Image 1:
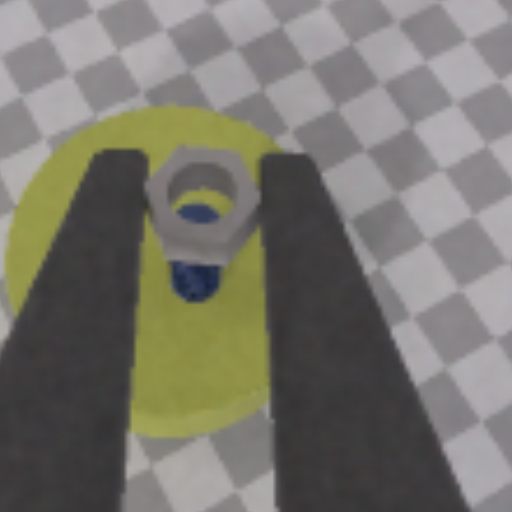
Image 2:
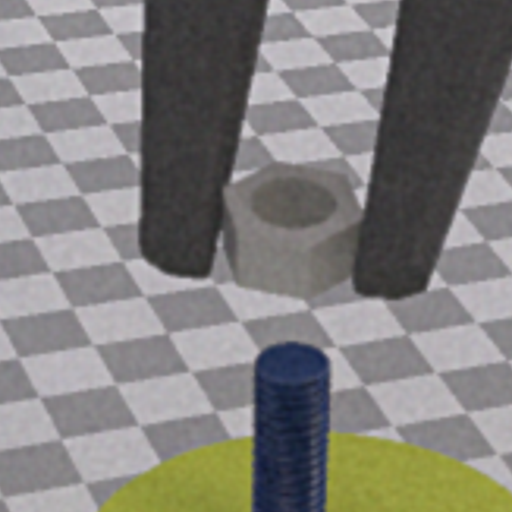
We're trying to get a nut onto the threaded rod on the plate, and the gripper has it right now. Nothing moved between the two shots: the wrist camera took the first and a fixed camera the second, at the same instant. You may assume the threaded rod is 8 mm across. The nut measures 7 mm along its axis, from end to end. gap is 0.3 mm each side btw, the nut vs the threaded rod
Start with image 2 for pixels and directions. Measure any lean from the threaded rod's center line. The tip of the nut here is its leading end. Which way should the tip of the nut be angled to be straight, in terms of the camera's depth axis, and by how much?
Toward the camera, 7.1°

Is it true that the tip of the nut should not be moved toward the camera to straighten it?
No

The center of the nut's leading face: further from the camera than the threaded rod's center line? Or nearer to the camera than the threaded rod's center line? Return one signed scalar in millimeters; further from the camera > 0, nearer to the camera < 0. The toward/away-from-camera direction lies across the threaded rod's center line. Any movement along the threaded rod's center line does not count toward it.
2.8
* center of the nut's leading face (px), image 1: (203, 218)
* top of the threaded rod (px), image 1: (196, 228)
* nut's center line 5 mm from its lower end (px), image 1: (202, 199)
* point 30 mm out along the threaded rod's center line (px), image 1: (197, 131)
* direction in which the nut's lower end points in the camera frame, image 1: [0.00, 0.57, 0.82]
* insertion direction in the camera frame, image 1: [-0.02, 0.47, 0.88]
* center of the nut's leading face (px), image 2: (291, 258)
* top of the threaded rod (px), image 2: (292, 360)
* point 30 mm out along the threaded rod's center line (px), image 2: (300, 91)
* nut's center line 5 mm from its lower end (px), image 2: (292, 217)
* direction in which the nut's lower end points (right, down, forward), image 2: [-0.05, 0.81, 0.59]
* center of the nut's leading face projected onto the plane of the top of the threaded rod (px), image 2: (289, 346)
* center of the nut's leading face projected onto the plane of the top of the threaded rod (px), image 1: (202, 246)
